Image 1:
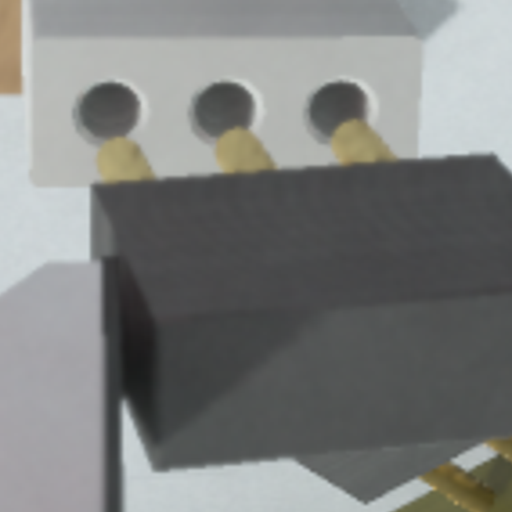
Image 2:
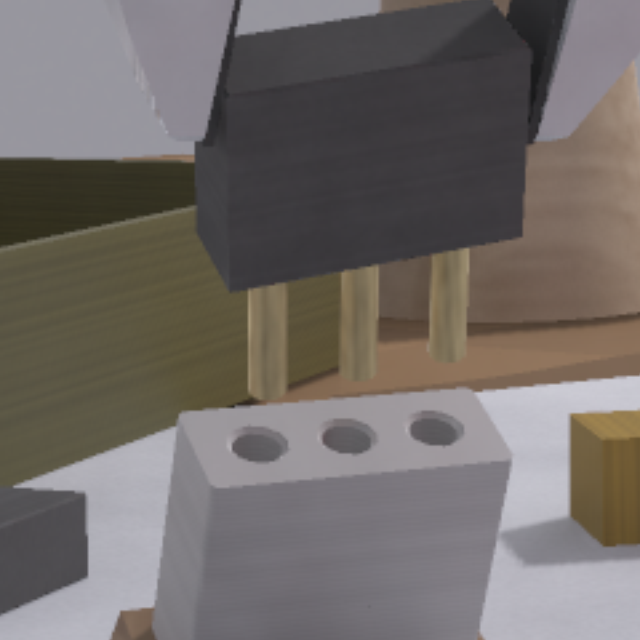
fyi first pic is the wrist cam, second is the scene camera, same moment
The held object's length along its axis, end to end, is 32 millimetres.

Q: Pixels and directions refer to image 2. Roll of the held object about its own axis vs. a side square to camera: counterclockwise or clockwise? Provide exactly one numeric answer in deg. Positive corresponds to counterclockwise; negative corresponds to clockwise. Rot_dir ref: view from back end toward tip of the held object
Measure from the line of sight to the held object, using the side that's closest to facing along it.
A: 20
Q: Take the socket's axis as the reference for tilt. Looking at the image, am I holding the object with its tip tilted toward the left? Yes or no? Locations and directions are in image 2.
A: No
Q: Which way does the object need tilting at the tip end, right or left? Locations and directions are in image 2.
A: Left
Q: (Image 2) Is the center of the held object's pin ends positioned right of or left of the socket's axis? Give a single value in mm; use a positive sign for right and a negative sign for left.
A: 0
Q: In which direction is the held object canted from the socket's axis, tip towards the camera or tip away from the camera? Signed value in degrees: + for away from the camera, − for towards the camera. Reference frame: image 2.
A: 4
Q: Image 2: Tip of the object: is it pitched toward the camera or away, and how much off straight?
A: Away, 4°
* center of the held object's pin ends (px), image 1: (237, 150)
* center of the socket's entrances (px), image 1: (226, 112)
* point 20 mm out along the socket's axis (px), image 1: (262, 237)
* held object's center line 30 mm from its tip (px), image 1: (374, 360)
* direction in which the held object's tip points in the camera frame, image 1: [-0.19, -0.26, 0.95]
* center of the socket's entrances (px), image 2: (347, 436)
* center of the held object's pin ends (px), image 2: (358, 370)
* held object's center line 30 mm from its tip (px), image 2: (362, 63)
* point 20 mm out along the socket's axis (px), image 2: (379, 236)
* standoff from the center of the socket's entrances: 7 mm
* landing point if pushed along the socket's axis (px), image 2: (347, 436)
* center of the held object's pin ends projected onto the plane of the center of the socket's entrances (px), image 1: (226, 111)
